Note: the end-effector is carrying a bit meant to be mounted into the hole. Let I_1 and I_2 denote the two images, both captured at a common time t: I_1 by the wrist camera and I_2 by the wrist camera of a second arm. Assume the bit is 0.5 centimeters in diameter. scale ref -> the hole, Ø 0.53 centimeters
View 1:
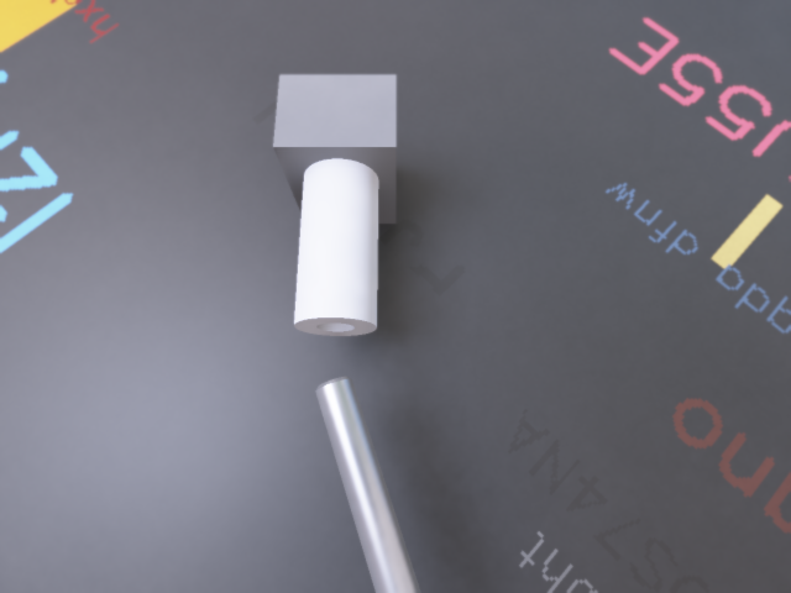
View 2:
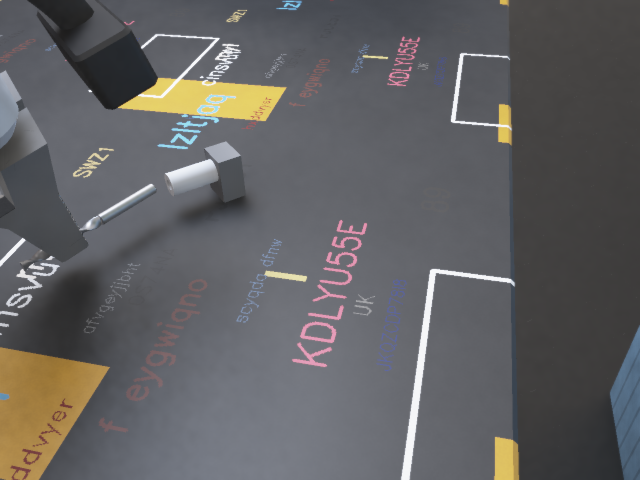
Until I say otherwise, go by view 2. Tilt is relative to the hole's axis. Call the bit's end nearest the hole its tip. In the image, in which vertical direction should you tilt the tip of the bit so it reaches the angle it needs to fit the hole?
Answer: Down
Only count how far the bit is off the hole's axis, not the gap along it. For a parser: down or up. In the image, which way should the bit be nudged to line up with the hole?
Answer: down
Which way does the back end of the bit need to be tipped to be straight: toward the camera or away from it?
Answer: The back end needs to be tipped away from the camera.
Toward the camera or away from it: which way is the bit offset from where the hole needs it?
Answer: Toward
